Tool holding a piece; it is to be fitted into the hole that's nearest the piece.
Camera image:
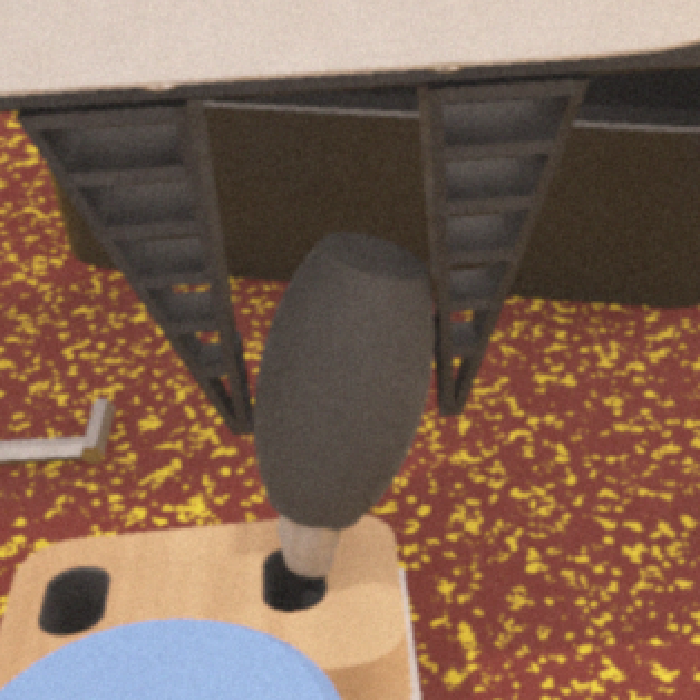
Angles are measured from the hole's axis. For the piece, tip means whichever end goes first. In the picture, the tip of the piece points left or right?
left
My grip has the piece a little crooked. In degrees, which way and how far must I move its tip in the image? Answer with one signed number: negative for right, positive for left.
-19°
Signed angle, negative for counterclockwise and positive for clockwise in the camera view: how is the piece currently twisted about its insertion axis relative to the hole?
-9°
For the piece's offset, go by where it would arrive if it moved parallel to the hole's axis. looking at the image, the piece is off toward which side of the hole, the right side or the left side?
the right side
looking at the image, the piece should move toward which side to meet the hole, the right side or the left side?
the left side
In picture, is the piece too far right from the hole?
Yes
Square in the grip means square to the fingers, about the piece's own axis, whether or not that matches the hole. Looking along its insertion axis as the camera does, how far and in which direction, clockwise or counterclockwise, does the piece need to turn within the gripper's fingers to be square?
It needs to turn 9° clockwise in the fingers.
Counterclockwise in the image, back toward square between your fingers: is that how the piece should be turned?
No
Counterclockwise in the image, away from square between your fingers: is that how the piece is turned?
Yes
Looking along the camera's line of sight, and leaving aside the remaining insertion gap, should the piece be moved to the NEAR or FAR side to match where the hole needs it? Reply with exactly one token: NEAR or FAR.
NEAR
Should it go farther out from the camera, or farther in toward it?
Farther in toward the camera, 2.3 mm.
